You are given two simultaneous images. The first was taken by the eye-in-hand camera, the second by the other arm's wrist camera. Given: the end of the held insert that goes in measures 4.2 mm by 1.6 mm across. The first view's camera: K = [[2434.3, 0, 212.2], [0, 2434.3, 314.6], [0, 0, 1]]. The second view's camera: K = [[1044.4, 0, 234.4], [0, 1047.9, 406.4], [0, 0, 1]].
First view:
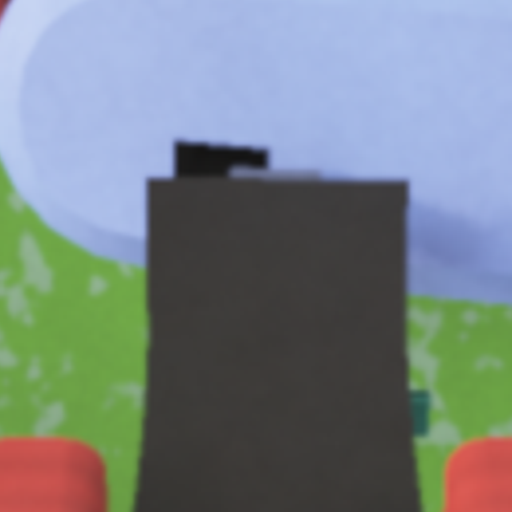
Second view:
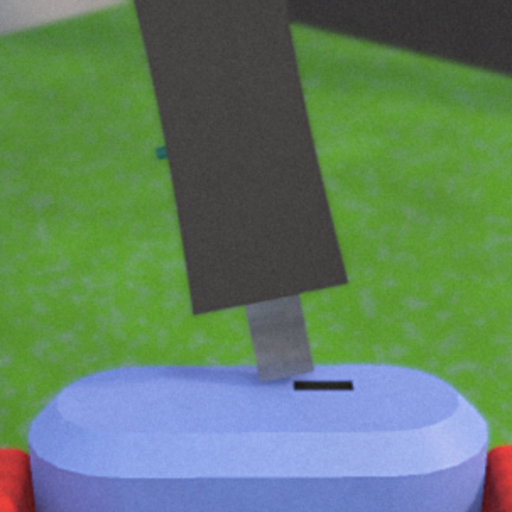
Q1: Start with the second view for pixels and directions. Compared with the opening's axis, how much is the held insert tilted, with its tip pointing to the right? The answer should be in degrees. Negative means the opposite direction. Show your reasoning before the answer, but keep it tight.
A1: Tip at (287, 375)
20 mm back along its center line: (232, 106)
If it were straight, that would be at (289, 102)
The difference has a component of 59.3 px to the left
At about 14.31 px/mm, that's 59.3 / 14.31 = 4.1 mm
Its back end leans asin(4.1 / 20) = 12° that way, so its tip points to the right
So: 12
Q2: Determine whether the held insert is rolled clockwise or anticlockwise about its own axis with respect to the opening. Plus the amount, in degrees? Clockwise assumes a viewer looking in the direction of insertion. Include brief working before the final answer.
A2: Across its tip, its midline runs from (260, 380) to (314, 369)
Matched to the opening, that would run from (260, 380) to (314, 369)
So it's rolled about 0°
So: 0°
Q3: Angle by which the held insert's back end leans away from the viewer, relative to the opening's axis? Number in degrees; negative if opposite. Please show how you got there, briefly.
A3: If it were straight, the held insert would be seen about 67° from end-on
It's seen about 80° from end-on
Its back end leans 80 - 67 = 13° away from the viewer, so its tip points toward the viewer
So: 13
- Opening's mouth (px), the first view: (221, 163)
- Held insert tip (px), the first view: (275, 182)
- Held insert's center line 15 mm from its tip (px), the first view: (275, 369)
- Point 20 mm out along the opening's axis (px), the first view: (112, 305)
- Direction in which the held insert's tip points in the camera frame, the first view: [0.02, -0.55, 0.83]
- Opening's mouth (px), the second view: (323, 385)
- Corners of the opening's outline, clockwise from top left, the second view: (292, 380), (352, 380), (354, 390), (293, 390)
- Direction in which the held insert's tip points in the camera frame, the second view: [0.21, 0.96, 0.19]
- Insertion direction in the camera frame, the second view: [0.02, 0.91, 0.42]
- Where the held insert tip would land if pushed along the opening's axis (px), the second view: (287, 383)
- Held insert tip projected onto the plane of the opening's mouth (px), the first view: (277, 178)
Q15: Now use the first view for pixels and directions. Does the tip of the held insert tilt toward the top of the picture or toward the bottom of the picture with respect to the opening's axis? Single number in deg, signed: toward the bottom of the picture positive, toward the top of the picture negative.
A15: -14
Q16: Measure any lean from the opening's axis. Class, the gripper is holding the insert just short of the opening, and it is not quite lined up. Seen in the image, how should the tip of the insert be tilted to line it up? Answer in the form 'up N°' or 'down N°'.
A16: down 14°
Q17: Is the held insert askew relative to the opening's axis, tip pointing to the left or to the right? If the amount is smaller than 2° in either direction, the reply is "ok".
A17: Left
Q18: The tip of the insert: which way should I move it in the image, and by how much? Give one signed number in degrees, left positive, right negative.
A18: -11°
